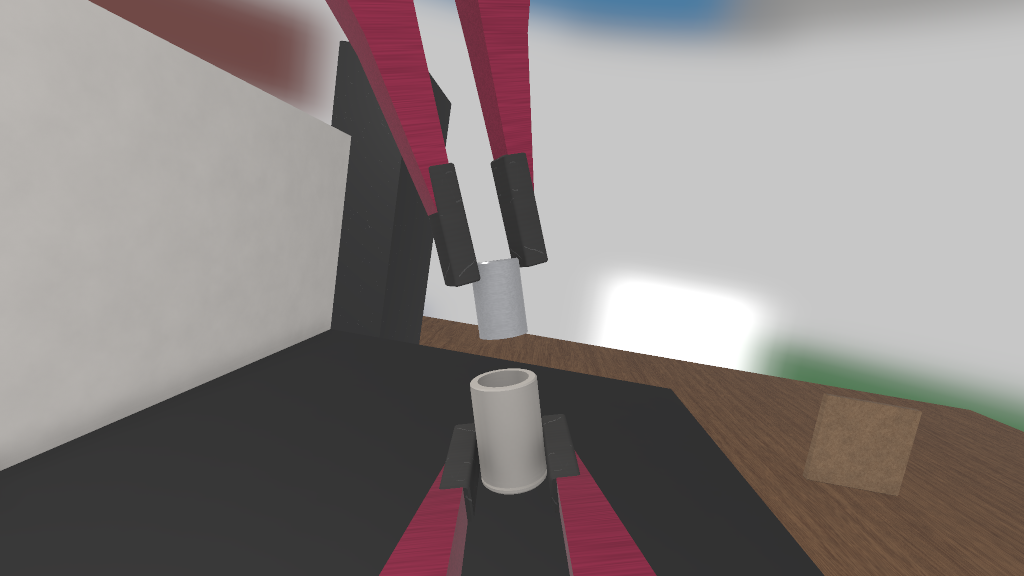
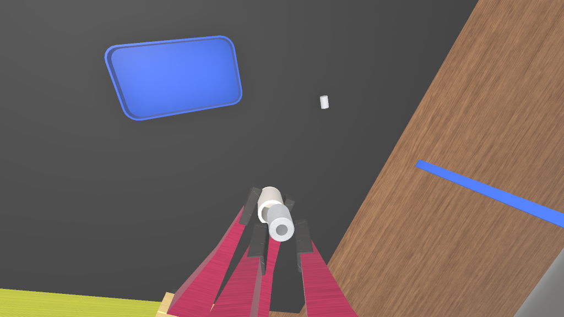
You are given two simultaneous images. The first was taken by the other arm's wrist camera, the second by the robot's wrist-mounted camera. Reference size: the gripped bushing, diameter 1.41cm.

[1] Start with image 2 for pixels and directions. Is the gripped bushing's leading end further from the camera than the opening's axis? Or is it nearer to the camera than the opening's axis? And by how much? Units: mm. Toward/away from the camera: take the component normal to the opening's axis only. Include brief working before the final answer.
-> Image 2: leading end at (278, 214), opening at (271, 213)
Image 1: leading end at (503, 334), opening at (503, 378)
Let g be the gap along the axis, d the offset away from image 2's camera, and s the offset to the right in image 2
s ≈ 4.0 mm
In image 2 it looks 1.2 mm out along the axis: 0.43 g + 0.9 d - 0.03 s = 1.2
In image 1 it looks 12.5 mm out along the axis: 0.95 g - 0.26 d + 0.14 s = 12.5
Solving: g = 11.5 mm, d = -4.0 mm
Final answer: 4.0 mm nearer
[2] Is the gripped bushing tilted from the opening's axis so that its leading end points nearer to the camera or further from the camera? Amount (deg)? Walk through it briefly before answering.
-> If it were straight, the gripped bushing would be seen about 26° from end-on
It's seen about 23° from end-on
Its back end leans 26 - 23 = 3° nearer to the camera, so its leading end points further from the camera
Final answer: 3° further
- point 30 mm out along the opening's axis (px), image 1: (491, 272)
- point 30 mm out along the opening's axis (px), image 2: (275, 236)
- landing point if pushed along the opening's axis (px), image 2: (276, 207)
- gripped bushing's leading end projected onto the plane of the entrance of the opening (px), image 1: (508, 372)
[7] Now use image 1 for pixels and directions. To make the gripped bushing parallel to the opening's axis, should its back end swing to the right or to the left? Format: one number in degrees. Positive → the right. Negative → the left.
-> +1
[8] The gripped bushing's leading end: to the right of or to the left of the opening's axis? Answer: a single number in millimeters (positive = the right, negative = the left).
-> +1.6
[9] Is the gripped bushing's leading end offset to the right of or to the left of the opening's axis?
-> right
